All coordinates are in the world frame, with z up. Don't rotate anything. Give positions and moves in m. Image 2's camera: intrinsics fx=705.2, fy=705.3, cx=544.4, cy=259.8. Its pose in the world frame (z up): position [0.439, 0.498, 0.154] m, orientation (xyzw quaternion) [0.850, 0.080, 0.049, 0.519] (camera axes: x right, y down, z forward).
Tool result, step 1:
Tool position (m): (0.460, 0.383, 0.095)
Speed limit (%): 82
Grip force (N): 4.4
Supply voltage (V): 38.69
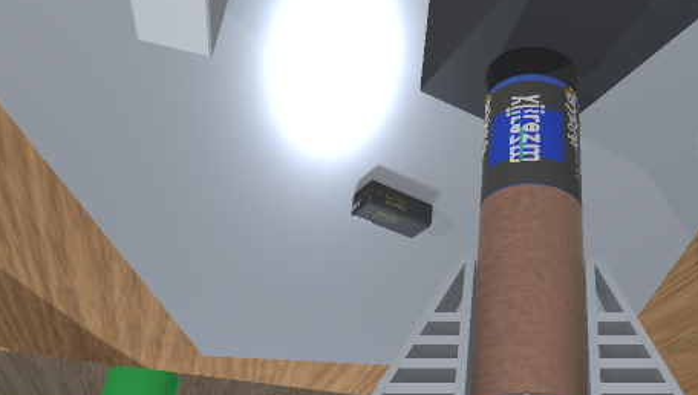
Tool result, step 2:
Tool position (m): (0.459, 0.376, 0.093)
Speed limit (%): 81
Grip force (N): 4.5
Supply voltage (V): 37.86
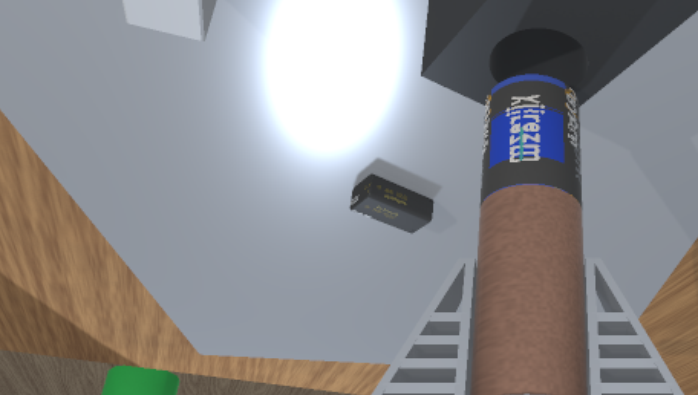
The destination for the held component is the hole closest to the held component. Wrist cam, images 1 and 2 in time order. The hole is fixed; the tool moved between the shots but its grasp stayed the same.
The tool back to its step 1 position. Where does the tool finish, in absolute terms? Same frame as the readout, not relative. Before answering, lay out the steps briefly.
Now at (0.459, 0.376, 0.093)
Move by (0.001, 0.007, 0.002)
x: 0.459 + 0.001 = 0.460
y: 0.376 + 0.007 = 0.383
z: 0.093 + 0.002 = 0.095
=> (0.460, 0.383, 0.095)
